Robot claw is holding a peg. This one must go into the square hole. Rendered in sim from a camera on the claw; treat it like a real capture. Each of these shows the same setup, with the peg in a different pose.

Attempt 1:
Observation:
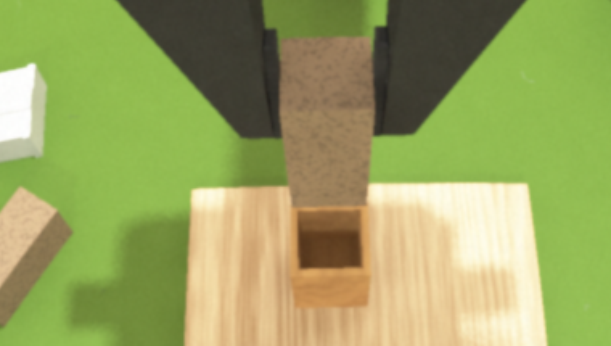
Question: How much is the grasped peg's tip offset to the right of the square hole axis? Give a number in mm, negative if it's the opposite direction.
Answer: 0
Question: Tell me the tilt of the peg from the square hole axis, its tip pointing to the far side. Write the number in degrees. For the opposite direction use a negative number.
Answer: 0
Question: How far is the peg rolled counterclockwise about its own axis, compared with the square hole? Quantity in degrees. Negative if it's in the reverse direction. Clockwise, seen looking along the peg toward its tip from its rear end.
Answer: 0

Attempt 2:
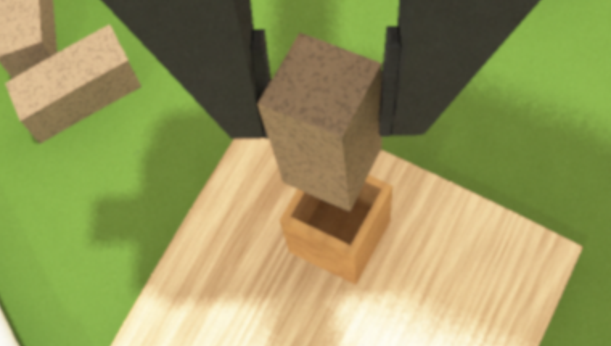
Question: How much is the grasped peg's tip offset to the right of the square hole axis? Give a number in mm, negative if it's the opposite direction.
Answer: 0
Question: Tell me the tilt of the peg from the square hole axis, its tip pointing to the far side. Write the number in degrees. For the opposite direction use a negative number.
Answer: 2
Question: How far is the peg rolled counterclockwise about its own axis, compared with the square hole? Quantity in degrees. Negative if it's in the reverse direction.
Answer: 2

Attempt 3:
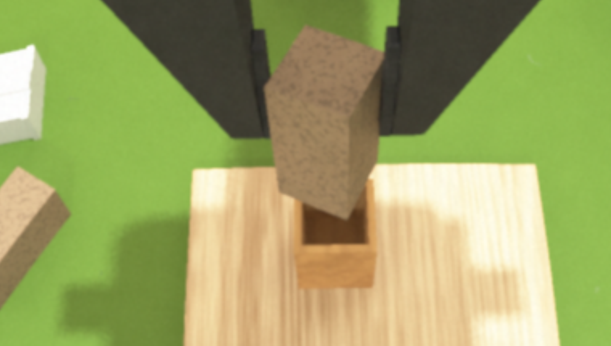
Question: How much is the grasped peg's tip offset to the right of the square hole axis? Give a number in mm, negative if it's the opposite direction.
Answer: -1
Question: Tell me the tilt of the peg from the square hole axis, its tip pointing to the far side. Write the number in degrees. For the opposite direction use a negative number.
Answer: -1
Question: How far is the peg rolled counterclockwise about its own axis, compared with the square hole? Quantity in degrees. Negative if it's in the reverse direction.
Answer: -26

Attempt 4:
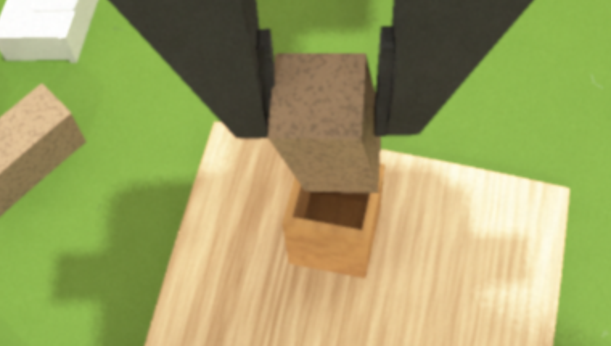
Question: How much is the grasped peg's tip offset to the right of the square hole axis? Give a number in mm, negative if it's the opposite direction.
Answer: 2
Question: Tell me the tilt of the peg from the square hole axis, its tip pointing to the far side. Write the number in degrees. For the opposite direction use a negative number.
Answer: 13
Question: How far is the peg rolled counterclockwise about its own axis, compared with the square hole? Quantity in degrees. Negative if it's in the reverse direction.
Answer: 8

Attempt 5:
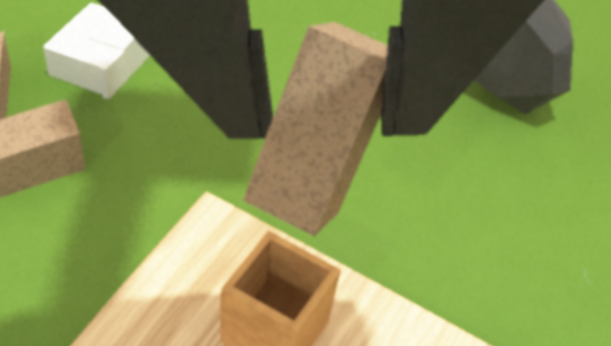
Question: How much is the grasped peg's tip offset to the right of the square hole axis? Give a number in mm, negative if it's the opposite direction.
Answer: 0
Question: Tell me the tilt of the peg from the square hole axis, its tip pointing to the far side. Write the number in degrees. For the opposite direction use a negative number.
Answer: -27
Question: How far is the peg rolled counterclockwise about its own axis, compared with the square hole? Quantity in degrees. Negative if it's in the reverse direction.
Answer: 4

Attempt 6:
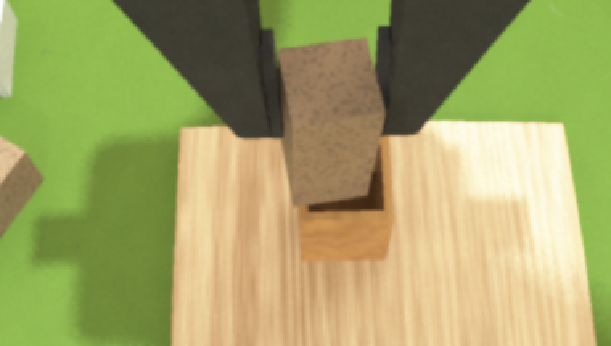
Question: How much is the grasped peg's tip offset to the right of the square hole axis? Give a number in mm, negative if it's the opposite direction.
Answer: -4
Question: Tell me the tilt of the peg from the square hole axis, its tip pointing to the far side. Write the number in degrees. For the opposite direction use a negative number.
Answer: 3
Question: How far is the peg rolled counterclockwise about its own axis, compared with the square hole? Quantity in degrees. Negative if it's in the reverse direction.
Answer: 9

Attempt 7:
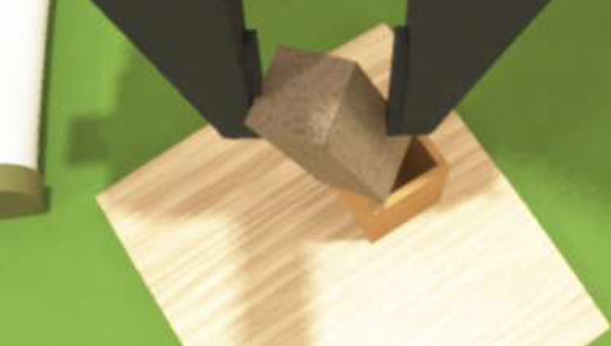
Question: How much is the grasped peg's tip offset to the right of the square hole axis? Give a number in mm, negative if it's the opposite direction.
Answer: -4
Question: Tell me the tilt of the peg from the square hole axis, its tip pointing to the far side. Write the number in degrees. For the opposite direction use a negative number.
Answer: 4
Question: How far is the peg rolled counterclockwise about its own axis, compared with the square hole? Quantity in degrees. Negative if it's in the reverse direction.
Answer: 34

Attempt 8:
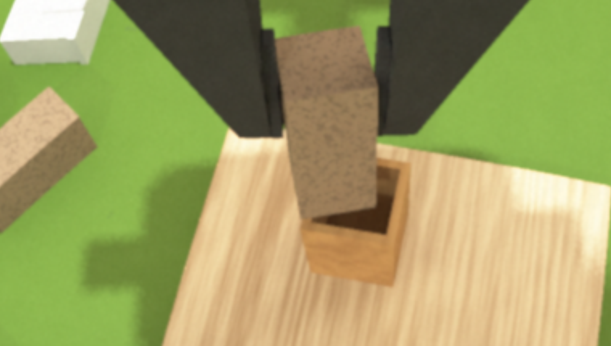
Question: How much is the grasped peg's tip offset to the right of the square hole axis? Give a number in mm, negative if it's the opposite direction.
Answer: -4
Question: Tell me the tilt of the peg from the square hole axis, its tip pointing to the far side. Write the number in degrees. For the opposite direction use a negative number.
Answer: -6
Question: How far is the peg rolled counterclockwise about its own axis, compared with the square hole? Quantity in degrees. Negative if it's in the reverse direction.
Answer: 23
